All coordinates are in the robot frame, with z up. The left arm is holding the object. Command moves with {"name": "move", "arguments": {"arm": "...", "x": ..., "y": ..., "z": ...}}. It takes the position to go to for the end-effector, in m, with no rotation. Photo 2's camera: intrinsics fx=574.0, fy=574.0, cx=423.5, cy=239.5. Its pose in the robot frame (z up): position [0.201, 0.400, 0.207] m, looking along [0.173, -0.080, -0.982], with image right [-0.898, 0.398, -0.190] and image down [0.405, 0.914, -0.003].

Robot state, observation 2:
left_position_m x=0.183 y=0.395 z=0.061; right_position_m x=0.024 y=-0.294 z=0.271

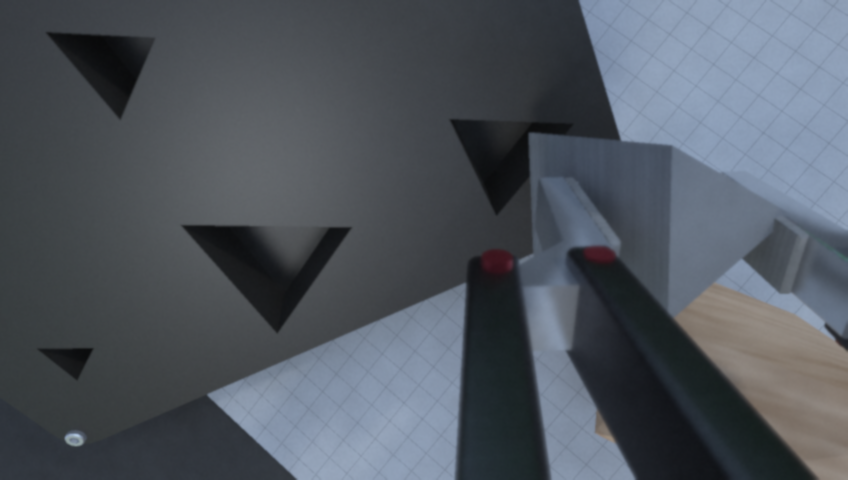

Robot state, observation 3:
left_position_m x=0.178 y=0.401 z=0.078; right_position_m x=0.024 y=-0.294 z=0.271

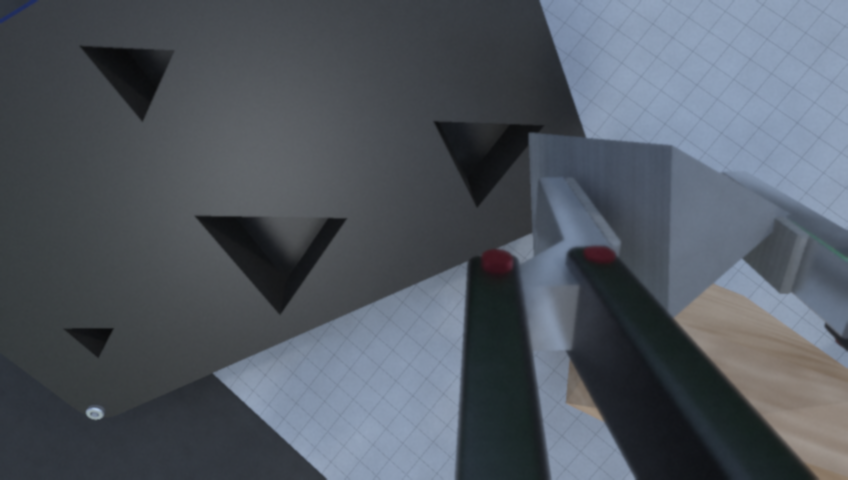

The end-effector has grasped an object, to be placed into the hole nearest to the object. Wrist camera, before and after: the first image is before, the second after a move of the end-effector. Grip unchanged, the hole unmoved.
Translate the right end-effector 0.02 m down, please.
{"name": "move", "arguments": {"arm": "right", "x": 0.024, "y": -0.294, "z": 0.251}}

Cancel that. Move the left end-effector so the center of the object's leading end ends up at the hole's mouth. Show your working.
Now at x=0.178 y=0.401 z=0.078
Move by x=0.014 y=-0.020 z=-0.018
x: 0.178 + 0.014 = 0.192
y: 0.401 - 0.020 = 0.381
z: 0.078 - 0.018 = 0.060
Answer: {"name": "move", "arguments": {"arm": "left", "x": 0.192, "y": 0.381, "z": 0.060}}
